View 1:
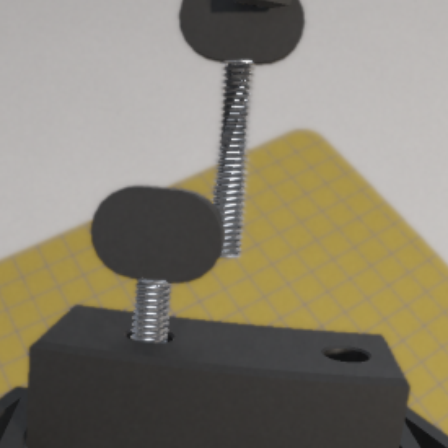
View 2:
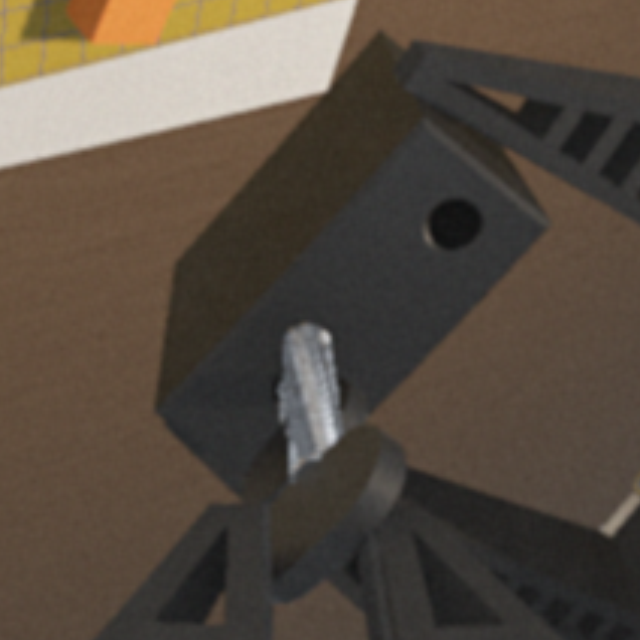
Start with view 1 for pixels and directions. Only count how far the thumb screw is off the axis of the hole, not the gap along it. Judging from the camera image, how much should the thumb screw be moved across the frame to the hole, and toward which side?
18.2 mm toward the right
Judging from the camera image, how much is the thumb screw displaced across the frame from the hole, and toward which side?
18.2 mm toward the left
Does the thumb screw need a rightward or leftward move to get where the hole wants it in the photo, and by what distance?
Rightward, 18.2 mm
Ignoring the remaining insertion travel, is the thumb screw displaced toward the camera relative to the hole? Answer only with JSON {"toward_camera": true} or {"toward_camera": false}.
{"toward_camera": false}
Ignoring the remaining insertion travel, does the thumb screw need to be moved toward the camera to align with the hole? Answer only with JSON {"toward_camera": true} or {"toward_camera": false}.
{"toward_camera": true}
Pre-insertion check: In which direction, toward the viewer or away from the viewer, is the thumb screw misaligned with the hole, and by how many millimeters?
Away from the viewer, 6.1 mm
